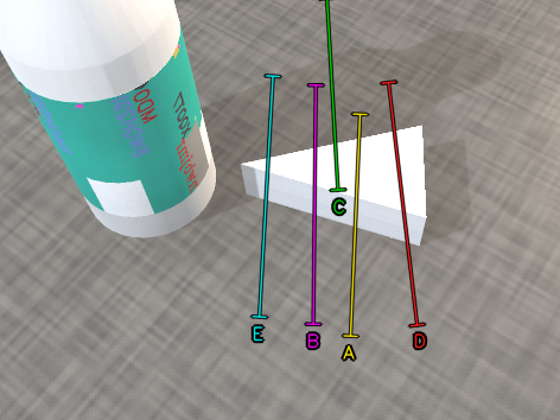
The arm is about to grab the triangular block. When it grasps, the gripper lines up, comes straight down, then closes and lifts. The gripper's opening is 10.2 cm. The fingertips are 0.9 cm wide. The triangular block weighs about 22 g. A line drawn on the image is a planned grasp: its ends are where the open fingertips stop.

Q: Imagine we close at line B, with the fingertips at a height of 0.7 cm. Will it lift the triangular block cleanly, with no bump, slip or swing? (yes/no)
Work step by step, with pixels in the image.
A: Open fingertips: [313, 324] and [315, 85]
Way in: clear.
The fingers overlap it by 1.3 cm from their tips.
Width at the pads: 1.8 cm
Once gripped, the pads press on it about 15° from head-on.
Weight: about 22 g
Center of mass: [361, 183], 1.7 cm horizontally from the middle of where it's gripped
The pads can hold that.
Answer: yes
